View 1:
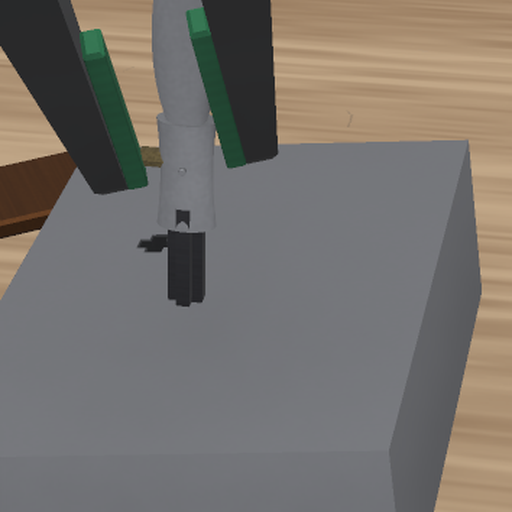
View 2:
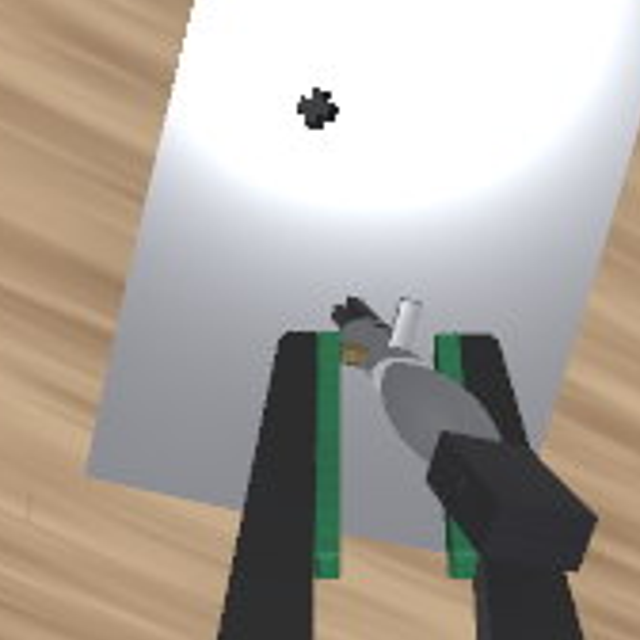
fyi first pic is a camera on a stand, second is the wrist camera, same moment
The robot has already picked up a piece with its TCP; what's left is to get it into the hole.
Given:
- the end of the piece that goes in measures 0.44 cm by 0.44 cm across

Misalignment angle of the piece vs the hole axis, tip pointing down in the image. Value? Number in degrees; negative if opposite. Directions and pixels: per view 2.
-2

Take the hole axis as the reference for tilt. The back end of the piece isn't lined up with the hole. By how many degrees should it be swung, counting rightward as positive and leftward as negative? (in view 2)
-7°

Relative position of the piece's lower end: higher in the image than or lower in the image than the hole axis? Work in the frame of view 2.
Lower

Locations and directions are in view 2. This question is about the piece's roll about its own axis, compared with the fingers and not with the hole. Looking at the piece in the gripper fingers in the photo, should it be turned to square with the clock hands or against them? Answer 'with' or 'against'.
against

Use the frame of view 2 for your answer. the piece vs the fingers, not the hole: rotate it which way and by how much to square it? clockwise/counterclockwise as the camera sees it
counterclockwise, 16°
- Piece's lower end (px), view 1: (186, 298)
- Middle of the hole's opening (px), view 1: (156, 243)
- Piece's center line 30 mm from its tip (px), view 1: (186, 84)
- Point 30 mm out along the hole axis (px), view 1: (125, 41)
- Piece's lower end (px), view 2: (349, 314)
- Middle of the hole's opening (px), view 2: (317, 109)
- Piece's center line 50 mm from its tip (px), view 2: (485, 473)
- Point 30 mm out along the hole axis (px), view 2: (340, 130)
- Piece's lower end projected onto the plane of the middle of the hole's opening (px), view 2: (346, 306)
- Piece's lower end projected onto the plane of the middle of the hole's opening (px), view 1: (190, 326)

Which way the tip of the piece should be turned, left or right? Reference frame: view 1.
It should be turned to the right.

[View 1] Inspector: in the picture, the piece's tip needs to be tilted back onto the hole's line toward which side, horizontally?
Right
